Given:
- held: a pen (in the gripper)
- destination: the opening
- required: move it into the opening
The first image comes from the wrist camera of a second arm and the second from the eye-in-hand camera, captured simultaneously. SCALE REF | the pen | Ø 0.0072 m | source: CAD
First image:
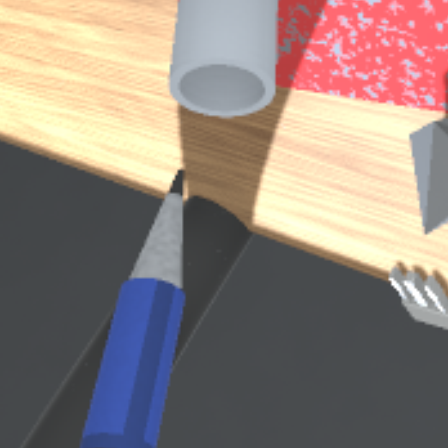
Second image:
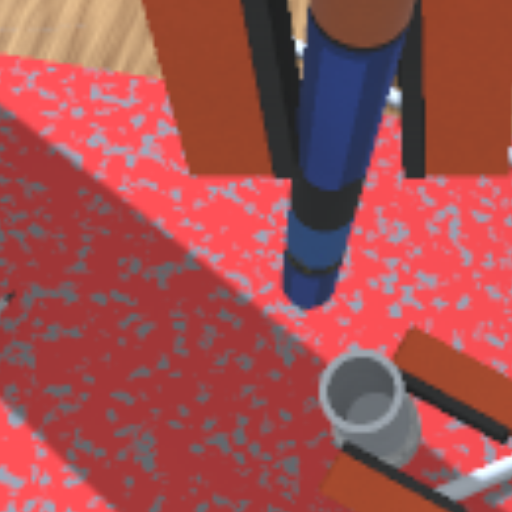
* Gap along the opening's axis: 4 mm
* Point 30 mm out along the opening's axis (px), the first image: (202, 357)
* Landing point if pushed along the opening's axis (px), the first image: (183, 142)
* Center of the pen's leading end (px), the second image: (303, 309)
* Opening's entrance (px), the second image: (361, 390)
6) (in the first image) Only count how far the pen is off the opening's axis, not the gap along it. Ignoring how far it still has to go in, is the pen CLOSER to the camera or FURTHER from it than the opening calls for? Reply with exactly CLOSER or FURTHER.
FURTHER
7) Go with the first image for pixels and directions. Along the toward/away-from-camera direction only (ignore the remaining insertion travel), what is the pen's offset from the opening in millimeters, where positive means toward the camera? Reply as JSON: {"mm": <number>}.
{"mm": -13}
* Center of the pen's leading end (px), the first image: (181, 170)
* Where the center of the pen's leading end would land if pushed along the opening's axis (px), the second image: (306, 315)
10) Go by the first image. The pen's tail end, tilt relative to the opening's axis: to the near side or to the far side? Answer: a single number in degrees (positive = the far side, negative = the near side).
-7
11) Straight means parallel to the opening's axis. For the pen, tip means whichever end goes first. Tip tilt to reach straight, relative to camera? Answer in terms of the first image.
7° toward the camera.
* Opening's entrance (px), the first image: (222, 89)
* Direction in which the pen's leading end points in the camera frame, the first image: [0.08, -0.71, 0.71]
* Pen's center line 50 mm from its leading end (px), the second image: (322, 206)
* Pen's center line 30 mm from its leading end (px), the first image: (124, 419)
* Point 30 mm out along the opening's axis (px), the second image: (344, 353)
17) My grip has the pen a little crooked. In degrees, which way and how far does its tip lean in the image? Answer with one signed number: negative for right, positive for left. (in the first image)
-6°
